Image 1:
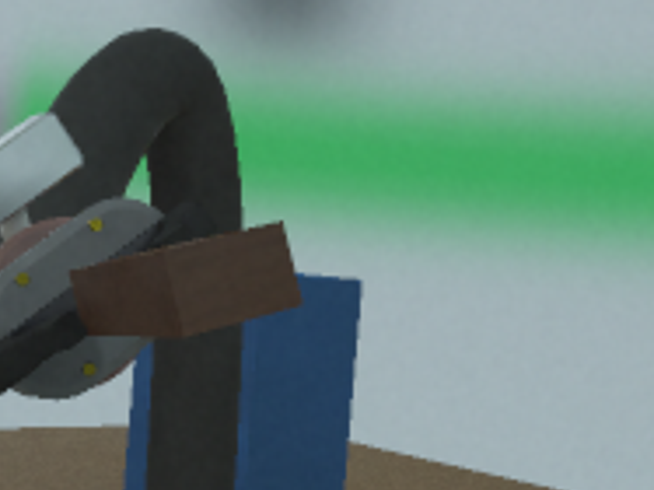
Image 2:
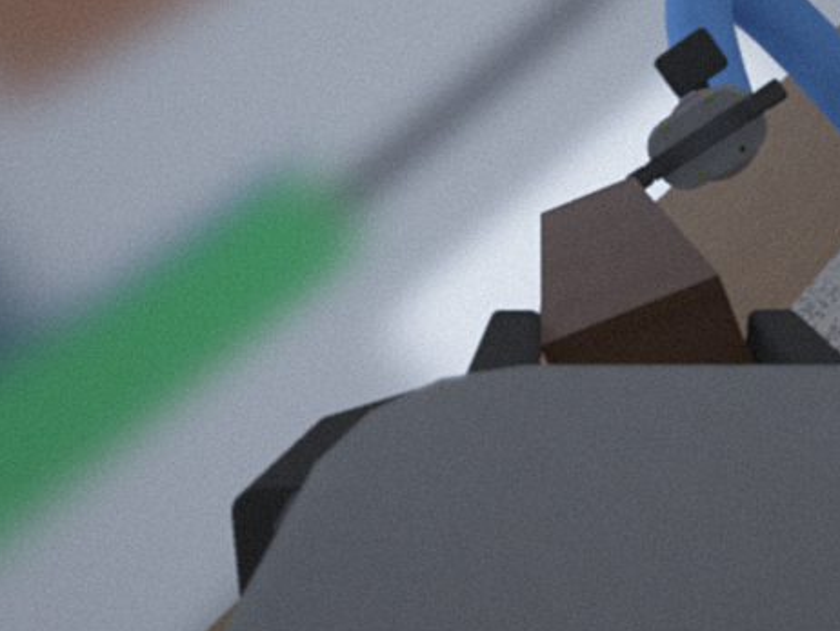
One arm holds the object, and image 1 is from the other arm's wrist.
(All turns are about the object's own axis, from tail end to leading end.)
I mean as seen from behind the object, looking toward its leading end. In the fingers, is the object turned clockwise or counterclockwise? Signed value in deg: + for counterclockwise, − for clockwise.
22

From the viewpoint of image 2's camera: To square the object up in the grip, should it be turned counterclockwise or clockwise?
Clockwise

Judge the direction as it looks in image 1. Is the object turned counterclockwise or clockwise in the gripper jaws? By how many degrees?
Clockwise, 22°

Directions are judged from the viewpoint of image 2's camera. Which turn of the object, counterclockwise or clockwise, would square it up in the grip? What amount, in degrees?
Clockwise, 22°

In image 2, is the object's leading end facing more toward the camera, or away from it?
Away
